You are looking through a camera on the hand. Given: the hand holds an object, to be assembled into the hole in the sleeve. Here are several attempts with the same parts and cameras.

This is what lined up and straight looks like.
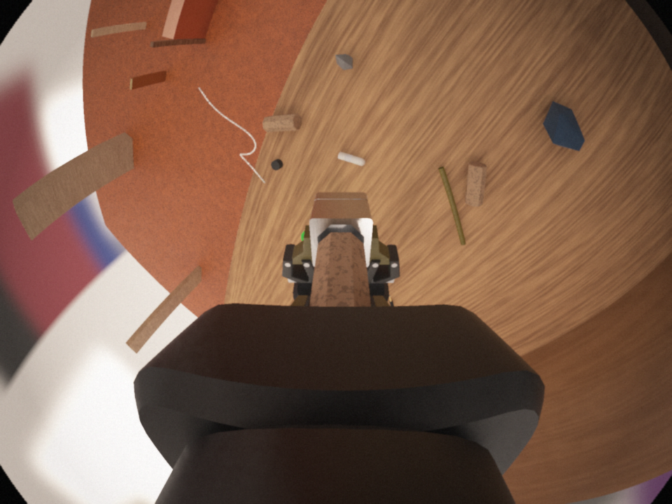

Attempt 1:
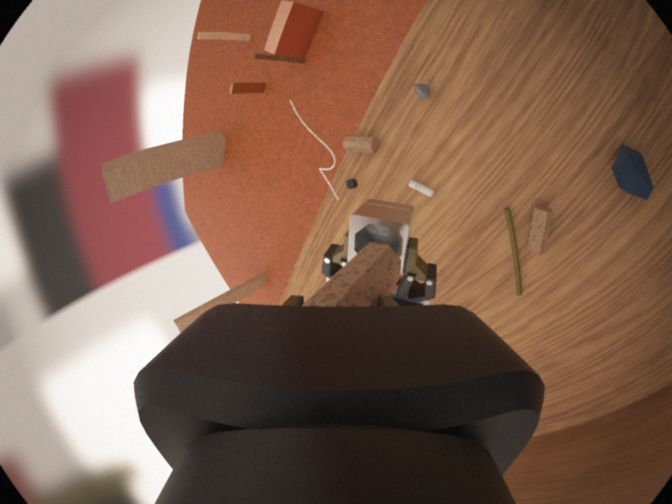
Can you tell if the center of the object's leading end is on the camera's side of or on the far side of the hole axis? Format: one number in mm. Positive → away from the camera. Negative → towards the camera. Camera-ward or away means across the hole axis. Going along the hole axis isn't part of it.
3.3

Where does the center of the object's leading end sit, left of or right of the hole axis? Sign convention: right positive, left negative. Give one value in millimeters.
7.5
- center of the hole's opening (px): (376, 246)
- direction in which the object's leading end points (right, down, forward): [0.50, -0.42, 0.76]

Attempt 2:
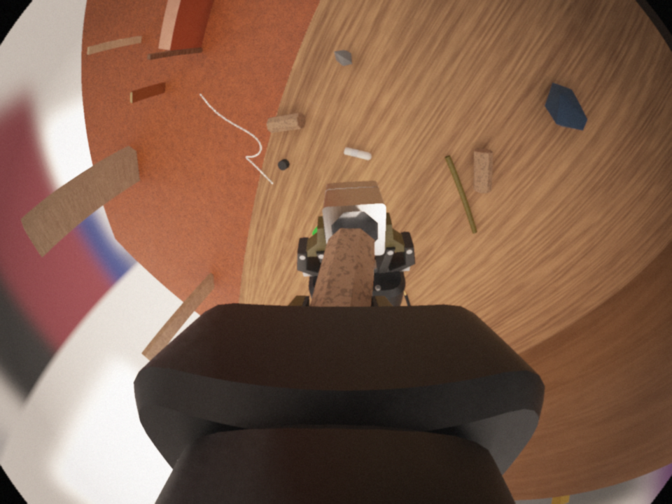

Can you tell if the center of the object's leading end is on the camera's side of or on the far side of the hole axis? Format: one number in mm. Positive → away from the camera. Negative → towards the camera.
2.8

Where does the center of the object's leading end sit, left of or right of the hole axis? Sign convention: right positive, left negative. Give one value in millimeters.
-2.6
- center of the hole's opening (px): (355, 232)
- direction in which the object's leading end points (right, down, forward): [0.14, -0.67, 0.73]

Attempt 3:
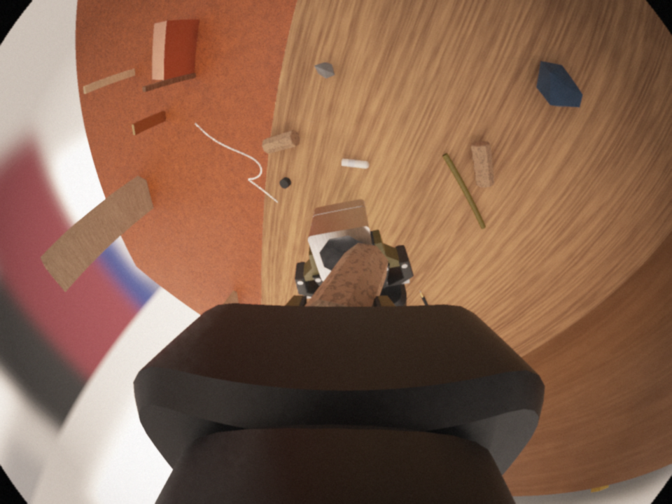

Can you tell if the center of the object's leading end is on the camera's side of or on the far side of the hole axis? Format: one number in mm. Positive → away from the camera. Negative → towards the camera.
3.3

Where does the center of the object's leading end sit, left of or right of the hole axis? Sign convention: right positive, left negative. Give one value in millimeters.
14.3
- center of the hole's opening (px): (343, 256)
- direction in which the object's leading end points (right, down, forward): [0.32, -0.41, 0.85]

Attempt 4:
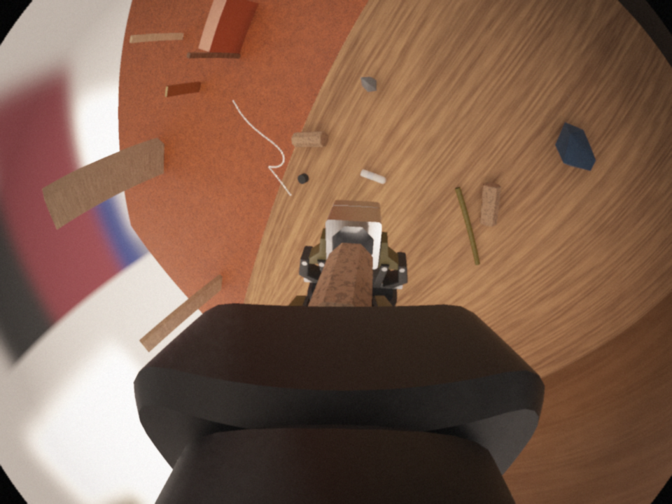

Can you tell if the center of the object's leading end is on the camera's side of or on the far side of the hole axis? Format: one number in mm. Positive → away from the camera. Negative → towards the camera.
0.4

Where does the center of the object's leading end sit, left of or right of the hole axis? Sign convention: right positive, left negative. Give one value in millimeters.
0.5
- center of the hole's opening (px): (352, 245)
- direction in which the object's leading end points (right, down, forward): [0.13, -0.42, 0.90]

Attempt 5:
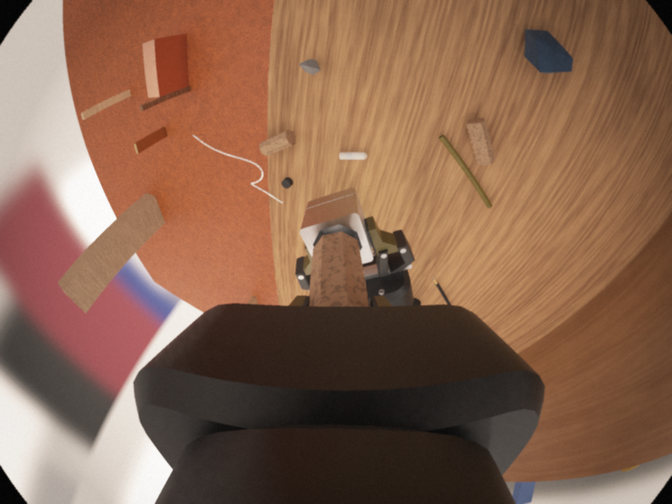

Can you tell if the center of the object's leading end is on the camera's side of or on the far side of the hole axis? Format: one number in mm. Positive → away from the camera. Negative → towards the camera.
0.0

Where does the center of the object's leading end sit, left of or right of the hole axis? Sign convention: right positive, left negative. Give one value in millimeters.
-0.2
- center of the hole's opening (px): (337, 245)
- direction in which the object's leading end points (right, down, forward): [-0.03, -0.59, 0.80]
